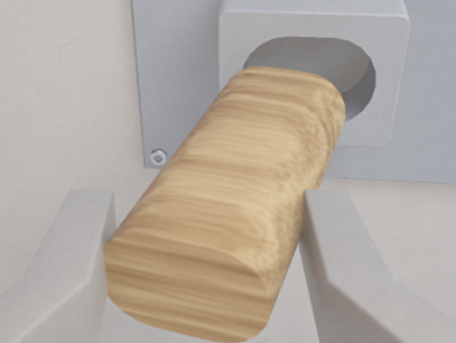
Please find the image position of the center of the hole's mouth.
(307, 82)
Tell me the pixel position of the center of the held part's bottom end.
(282, 109)
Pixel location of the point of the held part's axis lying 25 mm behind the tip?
(254, 159)
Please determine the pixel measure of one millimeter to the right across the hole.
4.1
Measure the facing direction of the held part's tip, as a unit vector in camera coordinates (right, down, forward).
[0.32, -0.58, 0.75]
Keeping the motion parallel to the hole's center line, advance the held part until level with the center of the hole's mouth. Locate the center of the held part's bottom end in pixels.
(283, 94)
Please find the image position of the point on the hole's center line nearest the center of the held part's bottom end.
(307, 97)
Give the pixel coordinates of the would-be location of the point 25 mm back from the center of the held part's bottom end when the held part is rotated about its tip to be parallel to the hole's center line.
(279, 163)
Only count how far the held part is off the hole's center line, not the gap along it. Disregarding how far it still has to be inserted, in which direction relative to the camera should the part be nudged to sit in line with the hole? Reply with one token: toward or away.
toward
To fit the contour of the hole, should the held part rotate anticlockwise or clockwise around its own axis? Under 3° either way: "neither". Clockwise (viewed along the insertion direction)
neither
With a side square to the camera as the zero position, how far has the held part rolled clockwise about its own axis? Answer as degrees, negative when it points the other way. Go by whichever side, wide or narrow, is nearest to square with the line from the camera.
-23
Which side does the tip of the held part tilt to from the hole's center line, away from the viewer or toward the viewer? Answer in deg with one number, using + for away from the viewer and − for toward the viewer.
1
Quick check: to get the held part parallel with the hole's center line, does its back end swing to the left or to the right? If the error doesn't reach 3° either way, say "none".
Right
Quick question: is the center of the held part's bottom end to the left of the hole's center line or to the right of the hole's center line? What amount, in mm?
Left, 5.8 mm
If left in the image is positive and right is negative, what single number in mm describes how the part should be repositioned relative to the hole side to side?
-5.8 mm
